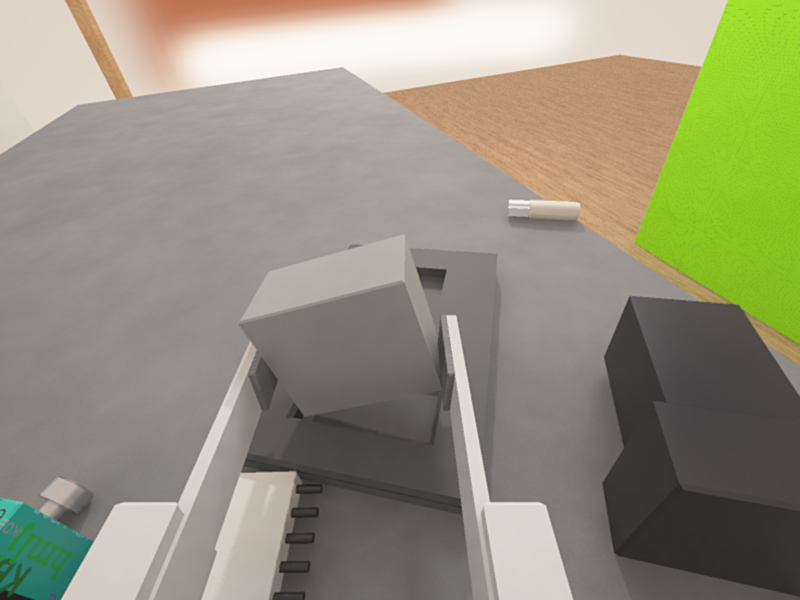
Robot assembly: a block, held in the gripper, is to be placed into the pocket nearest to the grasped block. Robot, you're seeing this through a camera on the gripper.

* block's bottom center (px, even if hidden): (374, 373)
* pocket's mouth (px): (370, 391)
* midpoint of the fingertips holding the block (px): (360, 333)
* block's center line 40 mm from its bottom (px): (335, 294)
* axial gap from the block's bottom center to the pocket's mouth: 12 mm
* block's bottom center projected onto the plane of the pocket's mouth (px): (378, 391)
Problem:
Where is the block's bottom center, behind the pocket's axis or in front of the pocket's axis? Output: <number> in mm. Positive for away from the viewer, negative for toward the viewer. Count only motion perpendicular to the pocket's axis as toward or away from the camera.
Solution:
-1
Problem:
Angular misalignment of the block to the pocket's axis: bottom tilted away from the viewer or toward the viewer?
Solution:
toward
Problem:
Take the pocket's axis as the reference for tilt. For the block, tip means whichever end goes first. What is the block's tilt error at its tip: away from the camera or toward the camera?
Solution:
The tip is off by 8° toward the camera.
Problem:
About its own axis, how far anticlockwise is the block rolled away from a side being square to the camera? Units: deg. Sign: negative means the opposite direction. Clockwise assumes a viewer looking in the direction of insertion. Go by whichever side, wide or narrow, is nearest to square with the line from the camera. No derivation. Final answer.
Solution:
-23
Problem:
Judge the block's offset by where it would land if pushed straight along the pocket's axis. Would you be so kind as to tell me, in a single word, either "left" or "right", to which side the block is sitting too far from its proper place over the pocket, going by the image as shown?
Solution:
right
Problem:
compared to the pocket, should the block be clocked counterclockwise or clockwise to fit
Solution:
clockwise
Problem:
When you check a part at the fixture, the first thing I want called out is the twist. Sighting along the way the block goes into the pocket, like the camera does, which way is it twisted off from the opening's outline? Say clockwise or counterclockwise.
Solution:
counterclockwise
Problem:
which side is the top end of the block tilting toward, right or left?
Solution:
left
